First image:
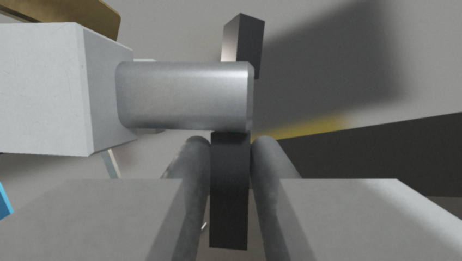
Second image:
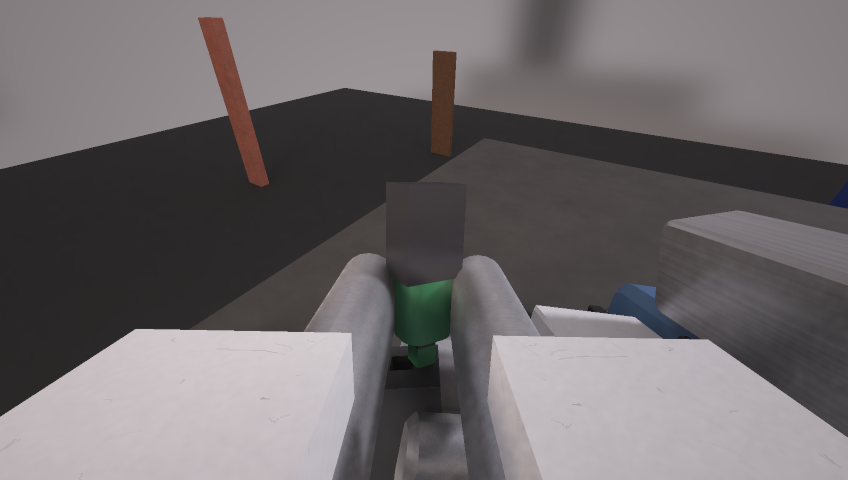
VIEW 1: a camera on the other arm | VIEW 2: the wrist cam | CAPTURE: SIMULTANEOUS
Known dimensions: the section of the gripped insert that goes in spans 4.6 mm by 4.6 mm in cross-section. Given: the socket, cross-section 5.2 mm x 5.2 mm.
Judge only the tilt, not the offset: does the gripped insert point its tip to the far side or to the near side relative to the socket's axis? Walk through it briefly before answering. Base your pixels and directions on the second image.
Tip at (421, 361)
30 mm back along its center line: (424, 233)
If it were straight, that would be at (411, 236)
The difference has a component of 2.7 px to the far side
At about 1.32 px/mm, that's 2.7 / 1.32 = 2.0 mm
Its tail end leans asin(2.0 / 30) = 4° that way, so its tip points to the near side
Final answer: near side
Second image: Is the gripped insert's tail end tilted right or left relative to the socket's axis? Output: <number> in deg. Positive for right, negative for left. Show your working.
Tip at (421, 361)
30 mm back along its center line: (424, 233)
If it were straight, that would be at (411, 236)
The difference has a component of 13.3 px right
At about 4.78 px/mm, that's 13.3 / 4.78 = 2.8 mm
Its tail end leans asin(2.8 / 30) = 5° that way, so its tip points left
Final answer: 5
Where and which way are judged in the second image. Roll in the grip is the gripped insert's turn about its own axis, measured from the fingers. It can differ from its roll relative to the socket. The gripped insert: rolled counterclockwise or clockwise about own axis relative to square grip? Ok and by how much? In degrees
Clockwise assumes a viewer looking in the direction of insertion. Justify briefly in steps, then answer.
Across its tip, its midline runs from (412, 363) to (429, 358)
Square in the fingers, that would run from (411, 360) to (431, 361)
So it's rolled about 31° counterclockwise
Final answer: 31° counterclockwise
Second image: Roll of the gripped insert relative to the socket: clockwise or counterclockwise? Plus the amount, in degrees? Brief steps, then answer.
Across its tip, its midline runs from (412, 363) to (429, 358)
Matched to the socket, that would run from (411, 360) to (431, 361)
So it's rolled about 31° counterclockwise
Final answer: 31° counterclockwise
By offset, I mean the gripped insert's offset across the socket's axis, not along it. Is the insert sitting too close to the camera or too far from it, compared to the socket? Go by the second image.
Too close
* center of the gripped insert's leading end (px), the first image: (233, 131)
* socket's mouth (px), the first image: (234, 131)
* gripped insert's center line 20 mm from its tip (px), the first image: (237, 80)
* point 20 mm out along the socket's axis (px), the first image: (235, 84)
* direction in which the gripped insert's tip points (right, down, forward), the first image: [-0.09, 0.98, 0.16]
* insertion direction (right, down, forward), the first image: [-0.02, 1.00, 0.06]
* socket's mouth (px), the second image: (401, 362)
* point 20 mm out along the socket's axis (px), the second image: (394, 283)
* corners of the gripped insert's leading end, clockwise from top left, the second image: (407, 358), (424, 353), (434, 363), (417, 368)
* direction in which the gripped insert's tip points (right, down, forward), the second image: [-0.02, 0.98, 0.21]
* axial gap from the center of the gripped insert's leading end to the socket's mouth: 0.4 mm
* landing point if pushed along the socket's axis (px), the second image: (421, 362)
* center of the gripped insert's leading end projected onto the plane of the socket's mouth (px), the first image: (233, 132)
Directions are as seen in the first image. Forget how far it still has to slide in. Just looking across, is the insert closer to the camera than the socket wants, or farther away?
closer
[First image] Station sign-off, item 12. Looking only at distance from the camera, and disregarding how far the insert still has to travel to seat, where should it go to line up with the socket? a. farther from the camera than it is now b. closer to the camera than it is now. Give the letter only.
a
